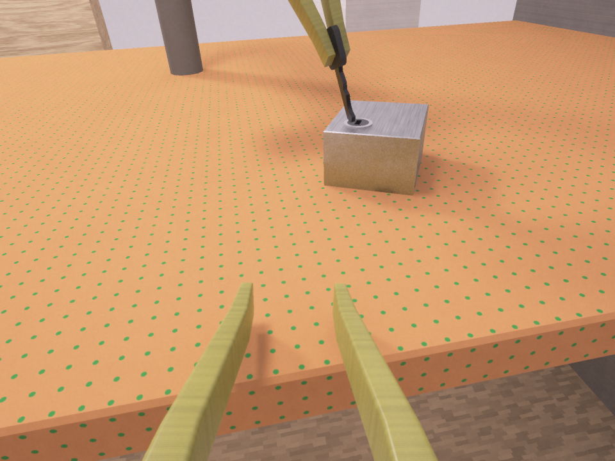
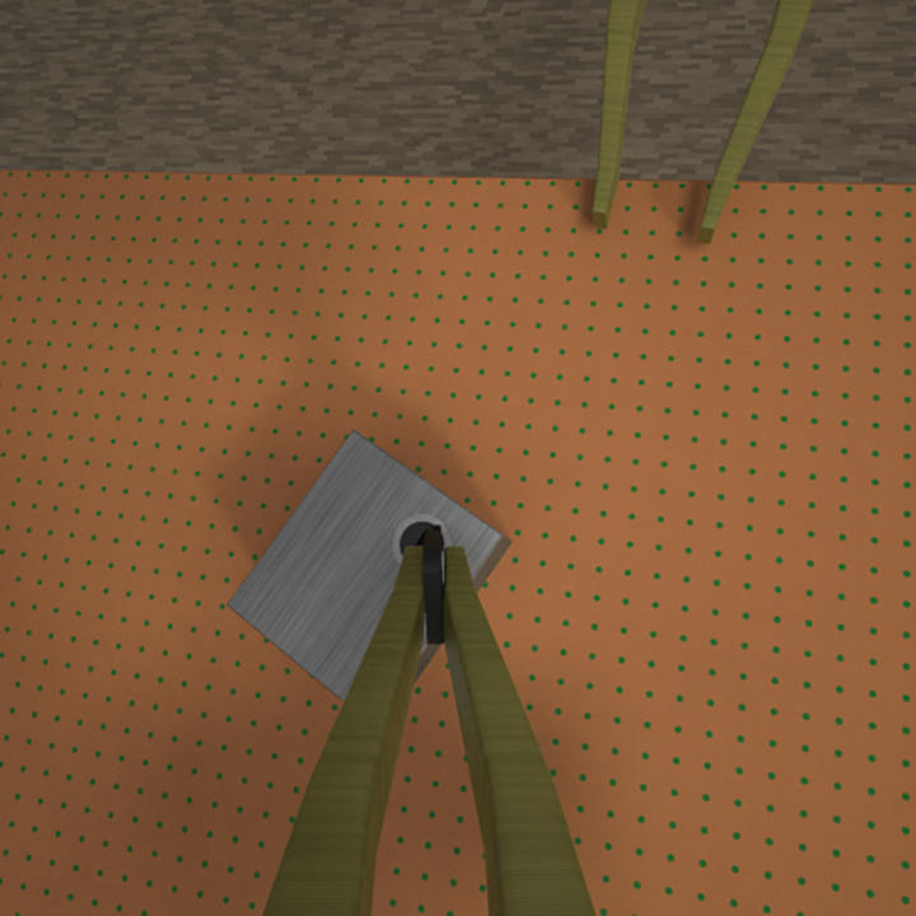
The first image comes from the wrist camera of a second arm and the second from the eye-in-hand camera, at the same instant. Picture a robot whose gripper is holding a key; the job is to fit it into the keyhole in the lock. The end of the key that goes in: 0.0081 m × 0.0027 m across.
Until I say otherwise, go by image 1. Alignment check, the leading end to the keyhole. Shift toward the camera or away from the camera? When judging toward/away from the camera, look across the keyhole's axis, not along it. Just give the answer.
Away

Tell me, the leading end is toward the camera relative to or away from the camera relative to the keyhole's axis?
Toward

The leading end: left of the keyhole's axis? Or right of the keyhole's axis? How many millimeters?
3.6 mm left

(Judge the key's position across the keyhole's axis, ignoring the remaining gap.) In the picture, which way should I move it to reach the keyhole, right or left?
right

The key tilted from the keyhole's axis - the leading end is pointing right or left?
Right

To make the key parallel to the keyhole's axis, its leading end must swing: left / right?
Left

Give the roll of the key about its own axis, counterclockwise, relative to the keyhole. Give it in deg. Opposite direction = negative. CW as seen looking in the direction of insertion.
37

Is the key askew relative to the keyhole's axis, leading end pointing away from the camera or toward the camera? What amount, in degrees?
14 degrees toward

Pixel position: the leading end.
(352, 121)

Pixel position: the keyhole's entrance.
(358, 122)

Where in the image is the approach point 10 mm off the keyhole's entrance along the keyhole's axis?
(358, 107)

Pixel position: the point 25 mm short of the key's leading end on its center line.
(342, 82)

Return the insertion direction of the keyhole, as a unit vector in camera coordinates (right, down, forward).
[0.04, 0.83, 0.56]

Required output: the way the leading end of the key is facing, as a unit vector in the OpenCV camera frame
[0.29, 0.91, 0.29]

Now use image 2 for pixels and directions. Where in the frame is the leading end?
(437, 535)

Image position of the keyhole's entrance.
(421, 544)

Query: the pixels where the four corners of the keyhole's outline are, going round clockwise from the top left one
(425, 529), (434, 535), (417, 559), (409, 552)

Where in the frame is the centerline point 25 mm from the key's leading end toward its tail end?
(435, 560)

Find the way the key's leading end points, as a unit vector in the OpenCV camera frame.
[-0.02, -0.15, 0.99]

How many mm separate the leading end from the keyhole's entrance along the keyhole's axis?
1.8 mm

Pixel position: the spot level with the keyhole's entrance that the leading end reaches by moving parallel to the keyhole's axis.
(438, 535)

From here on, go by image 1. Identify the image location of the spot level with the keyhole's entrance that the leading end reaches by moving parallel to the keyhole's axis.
(352, 124)
